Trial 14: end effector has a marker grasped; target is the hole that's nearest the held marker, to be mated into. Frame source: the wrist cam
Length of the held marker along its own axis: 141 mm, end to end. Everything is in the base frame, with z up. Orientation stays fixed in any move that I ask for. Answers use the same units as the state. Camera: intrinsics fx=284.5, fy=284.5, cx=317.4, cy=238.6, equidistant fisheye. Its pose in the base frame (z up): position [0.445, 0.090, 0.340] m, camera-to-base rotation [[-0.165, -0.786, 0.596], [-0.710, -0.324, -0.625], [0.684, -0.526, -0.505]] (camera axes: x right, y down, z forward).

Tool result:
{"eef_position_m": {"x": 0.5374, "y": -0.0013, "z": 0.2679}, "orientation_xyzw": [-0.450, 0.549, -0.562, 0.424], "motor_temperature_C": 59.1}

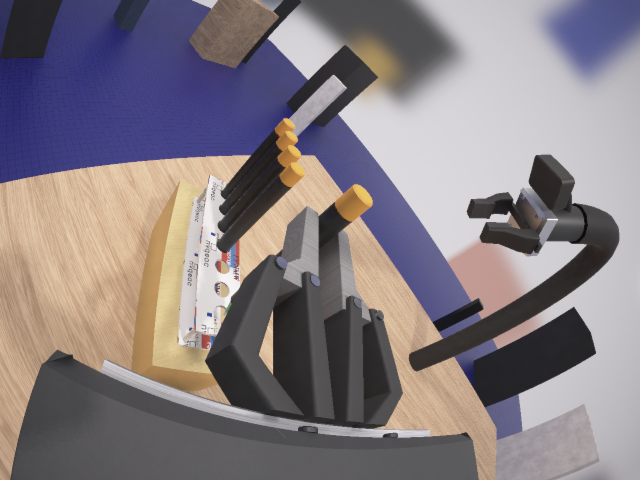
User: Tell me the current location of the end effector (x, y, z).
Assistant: {"x": 0.5374, "y": -0.0013, "z": 0.2679}
